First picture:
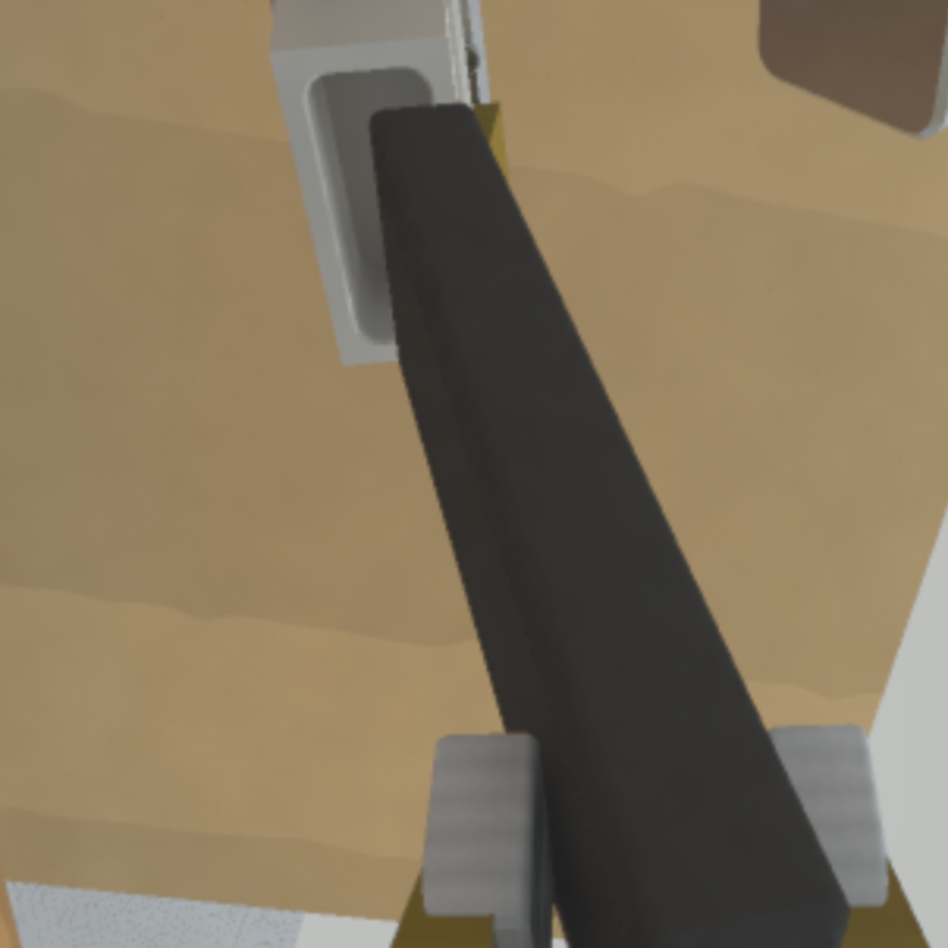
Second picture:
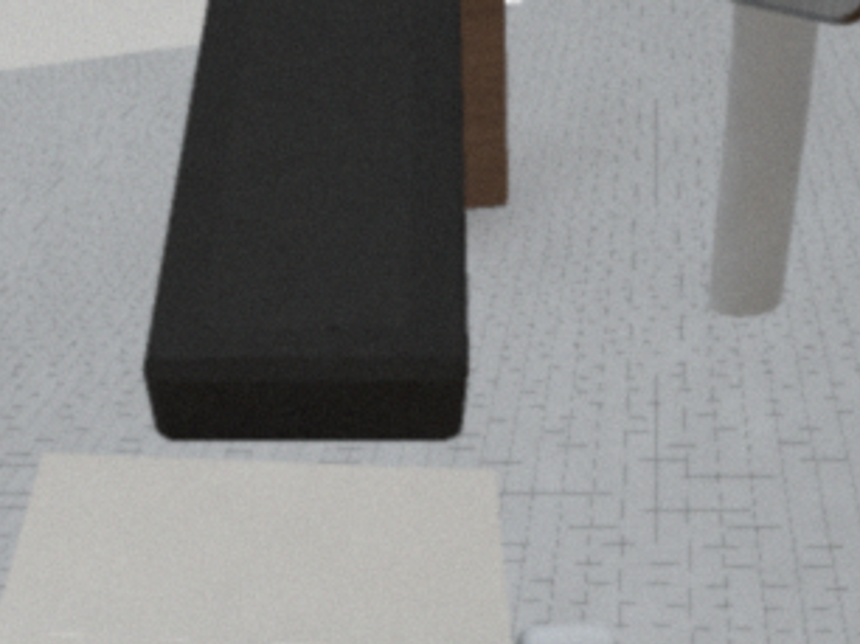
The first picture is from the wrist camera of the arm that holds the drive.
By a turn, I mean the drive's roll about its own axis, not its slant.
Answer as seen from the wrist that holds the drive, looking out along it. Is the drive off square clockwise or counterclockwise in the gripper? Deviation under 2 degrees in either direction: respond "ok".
Clockwise
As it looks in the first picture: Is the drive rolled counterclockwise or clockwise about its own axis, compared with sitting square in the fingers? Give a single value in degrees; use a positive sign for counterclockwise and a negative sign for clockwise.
-3
